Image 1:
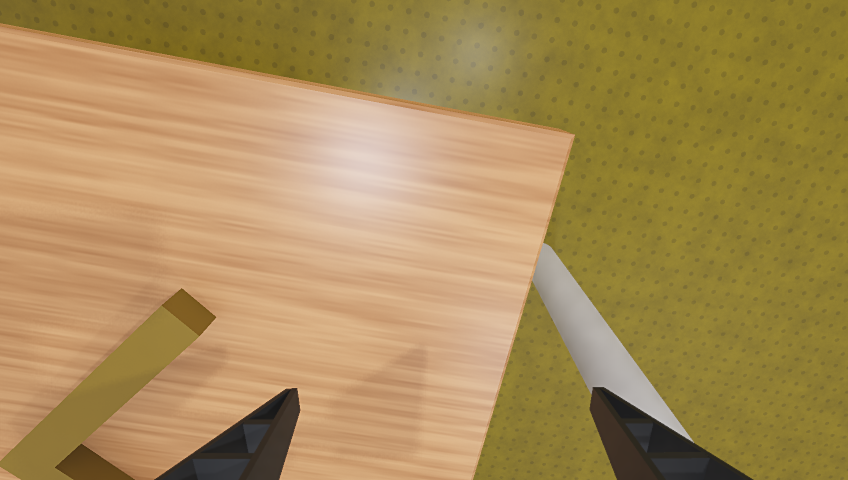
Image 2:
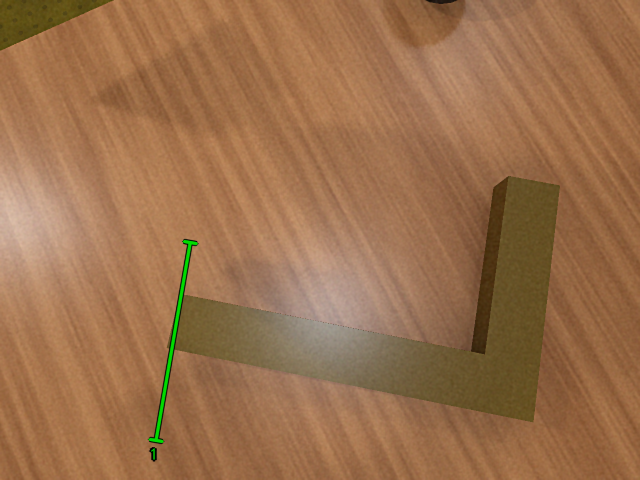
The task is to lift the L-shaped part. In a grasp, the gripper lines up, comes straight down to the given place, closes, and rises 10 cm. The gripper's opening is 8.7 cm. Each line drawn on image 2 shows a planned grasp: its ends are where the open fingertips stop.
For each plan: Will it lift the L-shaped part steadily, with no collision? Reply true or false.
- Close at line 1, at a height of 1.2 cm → true
